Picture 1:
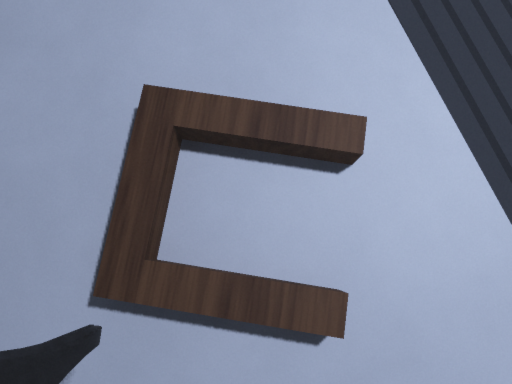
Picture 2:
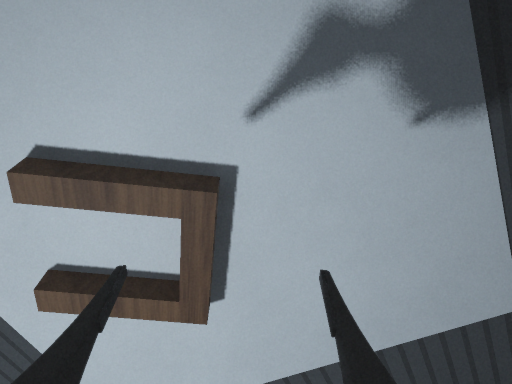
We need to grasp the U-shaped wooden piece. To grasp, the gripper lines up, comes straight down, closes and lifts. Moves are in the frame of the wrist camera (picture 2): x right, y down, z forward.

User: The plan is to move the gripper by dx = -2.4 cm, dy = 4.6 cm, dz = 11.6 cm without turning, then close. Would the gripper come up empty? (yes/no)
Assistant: yes

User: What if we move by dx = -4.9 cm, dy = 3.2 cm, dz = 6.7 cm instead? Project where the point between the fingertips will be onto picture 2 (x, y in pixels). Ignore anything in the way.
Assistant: (148, 301)

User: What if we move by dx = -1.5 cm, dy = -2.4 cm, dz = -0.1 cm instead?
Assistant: (185, 213)
